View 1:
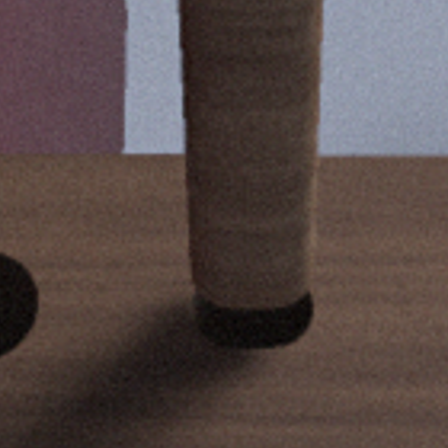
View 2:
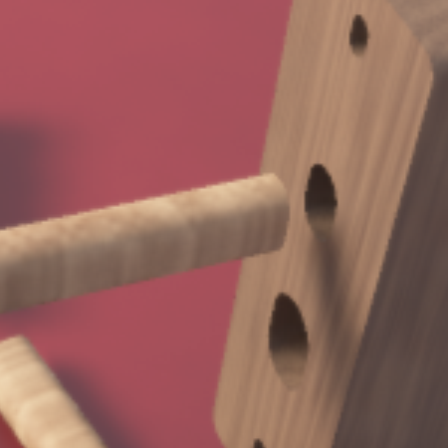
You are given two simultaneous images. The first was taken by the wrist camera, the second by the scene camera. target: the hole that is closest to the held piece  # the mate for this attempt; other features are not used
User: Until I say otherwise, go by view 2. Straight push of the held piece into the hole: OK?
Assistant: Yes. It's lined up and straight, so slide it straight in.
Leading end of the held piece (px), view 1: (251, 268)
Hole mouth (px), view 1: (251, 307)
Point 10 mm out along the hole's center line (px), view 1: (251, 252)
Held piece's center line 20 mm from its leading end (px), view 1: (251, 147)
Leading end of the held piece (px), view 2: (274, 212)
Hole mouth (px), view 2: (320, 202)
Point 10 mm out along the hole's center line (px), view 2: (253, 217)
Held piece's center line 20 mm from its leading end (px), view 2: (135, 242)
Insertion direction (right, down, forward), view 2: [0.90, -0.21, 0.38]
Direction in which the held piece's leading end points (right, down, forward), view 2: [0.90, -0.21, 0.38]
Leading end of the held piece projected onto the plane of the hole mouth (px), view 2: (319, 202)
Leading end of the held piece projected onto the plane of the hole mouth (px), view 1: (251, 306)
